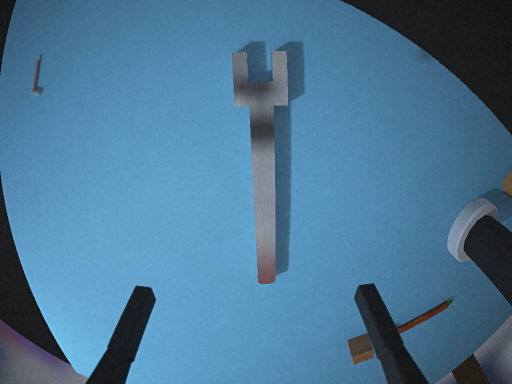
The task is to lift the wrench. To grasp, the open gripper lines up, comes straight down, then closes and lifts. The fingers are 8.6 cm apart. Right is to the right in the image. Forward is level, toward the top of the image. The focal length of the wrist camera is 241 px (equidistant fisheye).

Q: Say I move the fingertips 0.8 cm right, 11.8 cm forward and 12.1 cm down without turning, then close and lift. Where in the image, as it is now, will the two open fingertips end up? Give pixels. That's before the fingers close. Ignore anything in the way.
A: (206, 40) and (321, 42)

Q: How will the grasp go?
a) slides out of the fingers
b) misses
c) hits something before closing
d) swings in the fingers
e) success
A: b

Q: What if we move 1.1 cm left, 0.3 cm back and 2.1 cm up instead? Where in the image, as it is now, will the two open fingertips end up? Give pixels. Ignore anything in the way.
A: (116, 331) and (342, 339)

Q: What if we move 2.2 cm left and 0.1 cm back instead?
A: (113, 288) and (306, 297)
